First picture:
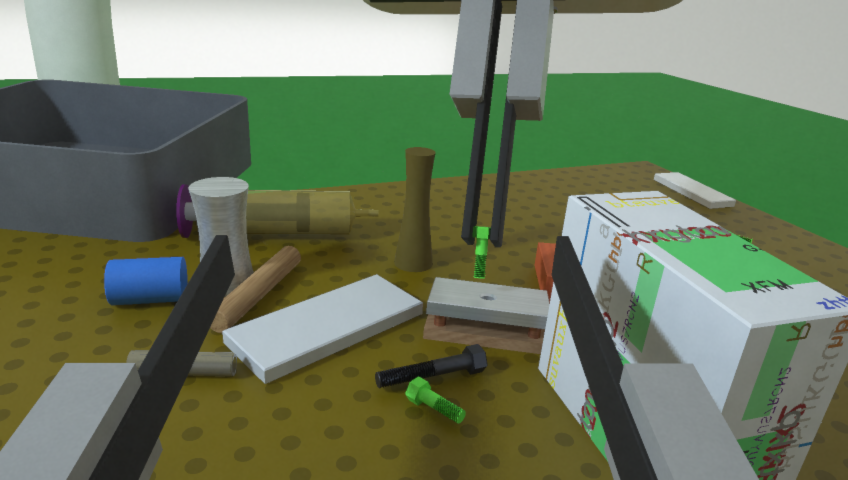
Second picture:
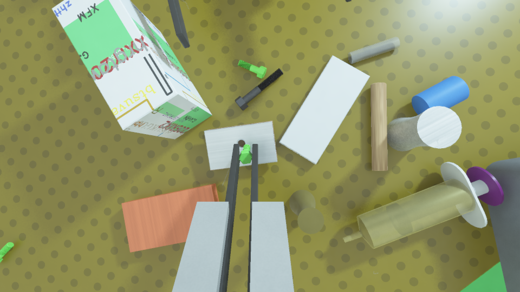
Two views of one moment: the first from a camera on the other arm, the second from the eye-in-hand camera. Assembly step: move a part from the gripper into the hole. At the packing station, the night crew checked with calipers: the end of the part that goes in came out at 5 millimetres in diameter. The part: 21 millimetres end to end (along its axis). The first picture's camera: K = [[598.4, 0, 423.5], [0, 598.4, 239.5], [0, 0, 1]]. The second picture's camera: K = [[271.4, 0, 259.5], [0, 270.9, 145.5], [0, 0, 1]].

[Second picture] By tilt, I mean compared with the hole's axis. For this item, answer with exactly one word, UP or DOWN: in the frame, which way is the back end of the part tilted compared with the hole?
DOWN
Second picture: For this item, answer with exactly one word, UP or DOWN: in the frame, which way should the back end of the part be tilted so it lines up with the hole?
UP
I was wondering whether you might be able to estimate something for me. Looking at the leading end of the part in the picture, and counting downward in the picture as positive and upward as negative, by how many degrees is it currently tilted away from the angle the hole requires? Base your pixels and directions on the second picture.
-12°
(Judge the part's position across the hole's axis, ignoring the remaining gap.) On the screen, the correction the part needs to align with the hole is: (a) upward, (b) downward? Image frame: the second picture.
(a) upward
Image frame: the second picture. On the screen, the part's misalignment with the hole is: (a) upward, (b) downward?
(b) downward
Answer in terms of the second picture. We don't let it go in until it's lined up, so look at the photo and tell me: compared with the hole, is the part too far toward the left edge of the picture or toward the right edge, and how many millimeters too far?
Toward the right edge, 4.9 mm
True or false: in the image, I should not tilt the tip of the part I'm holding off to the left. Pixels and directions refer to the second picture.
True
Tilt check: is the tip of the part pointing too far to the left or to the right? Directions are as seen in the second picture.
left
